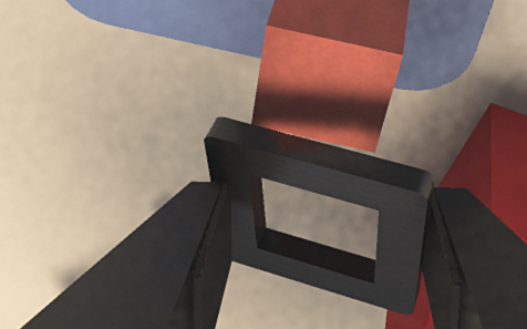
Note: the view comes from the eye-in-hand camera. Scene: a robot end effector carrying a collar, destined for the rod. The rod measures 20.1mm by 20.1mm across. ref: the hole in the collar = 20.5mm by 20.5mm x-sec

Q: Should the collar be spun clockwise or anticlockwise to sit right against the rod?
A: clockwise
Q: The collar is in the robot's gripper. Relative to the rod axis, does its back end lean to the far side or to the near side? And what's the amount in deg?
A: Far side, 9°
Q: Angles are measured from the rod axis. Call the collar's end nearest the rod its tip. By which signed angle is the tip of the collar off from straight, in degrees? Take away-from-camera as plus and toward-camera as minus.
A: -9°
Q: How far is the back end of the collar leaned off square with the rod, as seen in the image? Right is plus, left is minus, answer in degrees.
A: -10°
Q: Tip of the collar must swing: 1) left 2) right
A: 1
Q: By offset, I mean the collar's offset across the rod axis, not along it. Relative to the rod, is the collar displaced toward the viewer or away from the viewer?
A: Away from the viewer
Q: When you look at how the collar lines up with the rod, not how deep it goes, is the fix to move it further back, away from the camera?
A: No
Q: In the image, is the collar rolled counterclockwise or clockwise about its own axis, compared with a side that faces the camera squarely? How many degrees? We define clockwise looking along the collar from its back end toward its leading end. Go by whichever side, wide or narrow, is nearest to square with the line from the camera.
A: Counterclockwise, 13°
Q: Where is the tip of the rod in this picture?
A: (323, 91)
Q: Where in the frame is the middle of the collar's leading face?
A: (322, 208)
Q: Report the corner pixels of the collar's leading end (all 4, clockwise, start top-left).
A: (214, 113), (435, 171), (419, 294), (233, 238)
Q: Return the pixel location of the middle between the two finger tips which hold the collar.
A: (327, 223)
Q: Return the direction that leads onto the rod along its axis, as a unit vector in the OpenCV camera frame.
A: [0.17, -0.61, 0.77]
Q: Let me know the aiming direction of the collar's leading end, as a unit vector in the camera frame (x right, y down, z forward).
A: [0.35, -0.68, 0.65]
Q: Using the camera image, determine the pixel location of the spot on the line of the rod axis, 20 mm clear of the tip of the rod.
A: (301, 188)
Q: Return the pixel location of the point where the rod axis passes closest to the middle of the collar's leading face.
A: (317, 114)
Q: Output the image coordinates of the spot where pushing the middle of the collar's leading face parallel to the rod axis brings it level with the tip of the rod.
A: (327, 185)
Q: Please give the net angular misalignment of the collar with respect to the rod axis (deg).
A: 13°
